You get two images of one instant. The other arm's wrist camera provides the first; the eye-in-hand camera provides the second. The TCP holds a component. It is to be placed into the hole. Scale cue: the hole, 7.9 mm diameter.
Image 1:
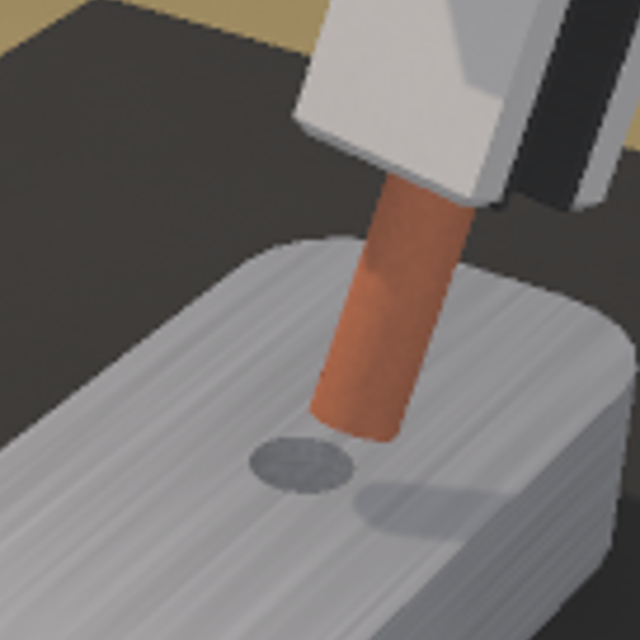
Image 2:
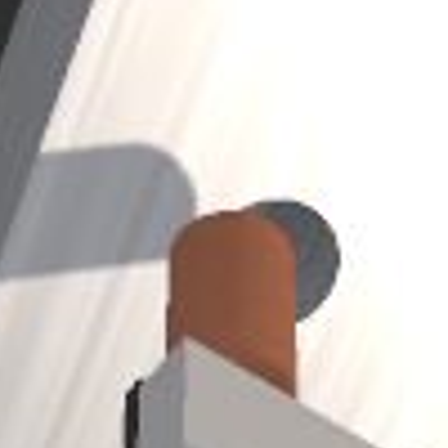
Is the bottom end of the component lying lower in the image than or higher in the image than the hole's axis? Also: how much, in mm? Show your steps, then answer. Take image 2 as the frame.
Leading end at [230, 261], hole at [272, 265]
Gap along the axis ≈ 5.9 mm
Pushed straight in, it lands at [208, 224]
Its miss has a component of 46.0 px up in the image
Scale that way ≈ 16.97 px/mm
Offset = 46.0 / 16.97 = 2.7 mm
Answer: Higher, 2.7 mm
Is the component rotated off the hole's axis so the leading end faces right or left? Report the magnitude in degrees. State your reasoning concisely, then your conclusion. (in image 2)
Leading end at [230, 261]
10 mm back along its center line: [231, 383]
If it were straight, that would be at [274, 332]
The difference has a component of 39.9 px left
At about 19.69 px/mm, that's 39.9 / 19.69 = 2.0 mm
Its tail end leans asin(2.0 / 10) = 12° that way, so its leading end points right
Answer: Right, 12°
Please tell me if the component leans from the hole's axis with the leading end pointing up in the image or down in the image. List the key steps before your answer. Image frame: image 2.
Leading end at [230, 261]
10 mm back along its center line: [231, 383]
If it were straight, that would be at [274, 332]
The difference has a component of 52.1 px down in the image
At about 18.58 px/mm, that's 52.1 / 18.58 = 2.8 mm
Its tail end leans asin(2.8 / 10) = 16° that way, so its leading end points up in the image
Answer: Up
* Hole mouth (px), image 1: [301, 464]
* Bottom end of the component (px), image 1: [353, 423]
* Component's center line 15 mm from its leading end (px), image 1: [418, 230]
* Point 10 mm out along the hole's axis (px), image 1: [311, 350]
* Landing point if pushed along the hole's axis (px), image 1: [346, 490]
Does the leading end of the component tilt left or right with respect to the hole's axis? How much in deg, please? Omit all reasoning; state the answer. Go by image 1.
Left, 13°
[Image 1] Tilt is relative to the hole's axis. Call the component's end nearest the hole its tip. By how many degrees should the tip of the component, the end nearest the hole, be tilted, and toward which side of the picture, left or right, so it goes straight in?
13° to the right
